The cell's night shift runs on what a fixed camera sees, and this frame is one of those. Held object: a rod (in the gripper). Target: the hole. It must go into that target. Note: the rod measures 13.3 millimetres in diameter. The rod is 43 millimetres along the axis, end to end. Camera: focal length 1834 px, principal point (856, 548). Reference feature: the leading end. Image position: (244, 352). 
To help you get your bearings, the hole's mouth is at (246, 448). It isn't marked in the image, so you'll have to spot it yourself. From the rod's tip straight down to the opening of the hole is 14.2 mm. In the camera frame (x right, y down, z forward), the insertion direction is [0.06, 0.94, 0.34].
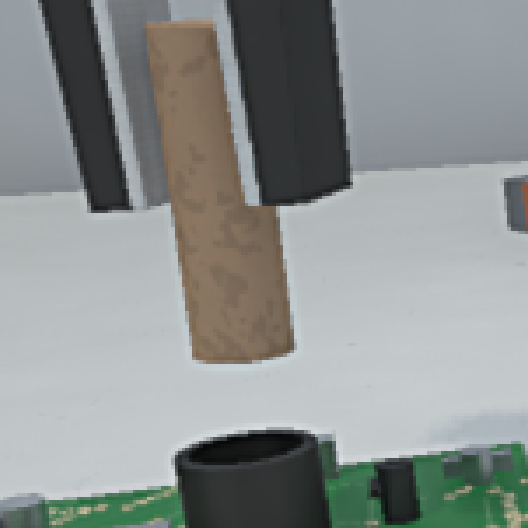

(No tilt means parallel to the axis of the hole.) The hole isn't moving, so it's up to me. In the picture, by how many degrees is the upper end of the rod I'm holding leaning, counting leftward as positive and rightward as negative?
-2°
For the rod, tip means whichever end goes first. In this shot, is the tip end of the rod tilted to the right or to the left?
It's tilted to the left.
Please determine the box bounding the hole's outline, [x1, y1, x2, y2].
[187, 432, 303, 465]
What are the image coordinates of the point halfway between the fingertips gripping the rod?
(223, 199)
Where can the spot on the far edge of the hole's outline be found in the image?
(243, 434)
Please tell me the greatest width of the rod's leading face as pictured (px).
103
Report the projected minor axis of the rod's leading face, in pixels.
22
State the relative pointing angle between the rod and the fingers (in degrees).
2
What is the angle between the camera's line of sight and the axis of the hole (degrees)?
75
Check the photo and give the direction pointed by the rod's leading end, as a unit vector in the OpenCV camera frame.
[0.02, 0.94, 0.34]
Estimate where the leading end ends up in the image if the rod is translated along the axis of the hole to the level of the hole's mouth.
(262, 452)
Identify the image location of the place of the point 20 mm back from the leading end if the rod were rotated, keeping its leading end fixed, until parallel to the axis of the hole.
(218, 203)
